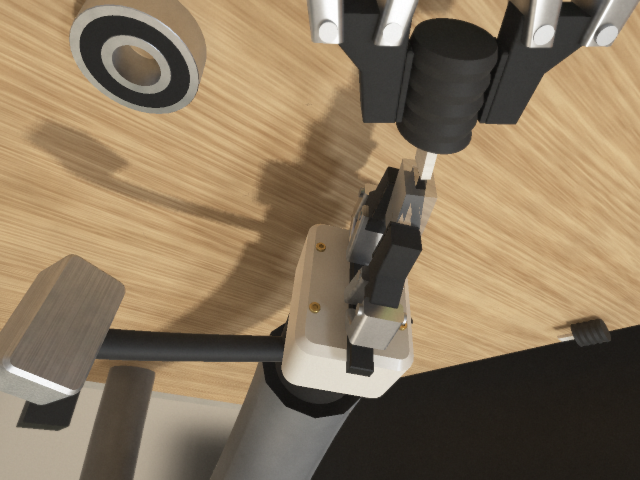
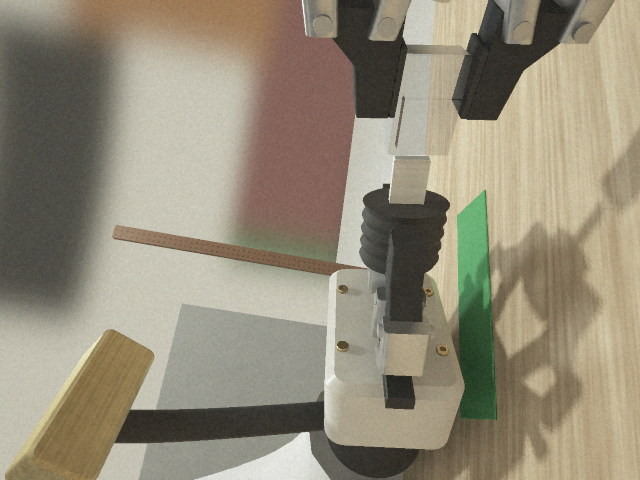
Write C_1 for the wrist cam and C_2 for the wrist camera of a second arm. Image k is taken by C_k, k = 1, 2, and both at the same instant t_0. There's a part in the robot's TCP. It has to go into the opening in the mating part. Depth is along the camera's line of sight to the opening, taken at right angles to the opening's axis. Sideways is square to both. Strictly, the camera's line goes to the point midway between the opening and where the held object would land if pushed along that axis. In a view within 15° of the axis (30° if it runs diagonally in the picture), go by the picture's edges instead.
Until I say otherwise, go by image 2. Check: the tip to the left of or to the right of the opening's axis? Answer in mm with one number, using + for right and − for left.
-0.1
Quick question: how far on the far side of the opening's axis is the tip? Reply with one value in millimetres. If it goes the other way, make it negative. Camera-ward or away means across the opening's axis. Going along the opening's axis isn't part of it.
0.0
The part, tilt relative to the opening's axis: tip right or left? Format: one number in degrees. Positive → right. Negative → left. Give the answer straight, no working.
-3
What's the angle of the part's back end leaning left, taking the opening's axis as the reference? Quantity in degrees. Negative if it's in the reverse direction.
-3
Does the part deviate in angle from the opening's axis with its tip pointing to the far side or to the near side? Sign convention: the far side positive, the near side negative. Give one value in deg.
4
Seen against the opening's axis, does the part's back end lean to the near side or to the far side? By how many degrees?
near side, 4 degrees
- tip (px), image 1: (422, 169)
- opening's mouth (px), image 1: (419, 177)
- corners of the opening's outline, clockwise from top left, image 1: (413, 165), (422, 166), (425, 189), (415, 188)
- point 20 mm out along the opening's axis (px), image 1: (437, 126)
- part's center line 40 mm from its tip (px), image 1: (452, 45)
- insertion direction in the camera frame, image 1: [-0.09, 0.66, 0.75]
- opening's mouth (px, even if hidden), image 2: (414, 147)
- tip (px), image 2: (412, 157)
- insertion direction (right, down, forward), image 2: [0.03, -0.77, -0.63]
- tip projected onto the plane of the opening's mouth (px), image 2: (414, 147)
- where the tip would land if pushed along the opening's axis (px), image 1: (419, 177)
